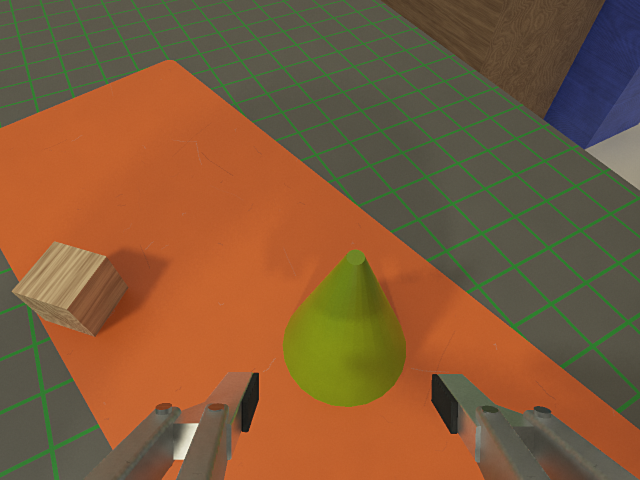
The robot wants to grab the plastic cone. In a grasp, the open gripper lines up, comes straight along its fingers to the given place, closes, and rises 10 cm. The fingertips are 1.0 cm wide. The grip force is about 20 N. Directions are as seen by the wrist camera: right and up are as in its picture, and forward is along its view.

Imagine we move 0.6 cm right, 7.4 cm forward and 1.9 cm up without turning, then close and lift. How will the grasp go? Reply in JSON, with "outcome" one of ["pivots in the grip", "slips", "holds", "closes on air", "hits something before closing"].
{"outcome": "holds"}

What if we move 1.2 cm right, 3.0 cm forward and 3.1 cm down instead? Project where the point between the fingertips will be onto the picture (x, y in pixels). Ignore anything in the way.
(367, 432)

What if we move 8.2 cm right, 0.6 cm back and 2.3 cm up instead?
(575, 328)

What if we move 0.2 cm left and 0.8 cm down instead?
(340, 407)

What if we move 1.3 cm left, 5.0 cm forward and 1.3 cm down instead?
(313, 377)

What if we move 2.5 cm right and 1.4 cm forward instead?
(405, 375)

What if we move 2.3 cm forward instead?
(341, 368)
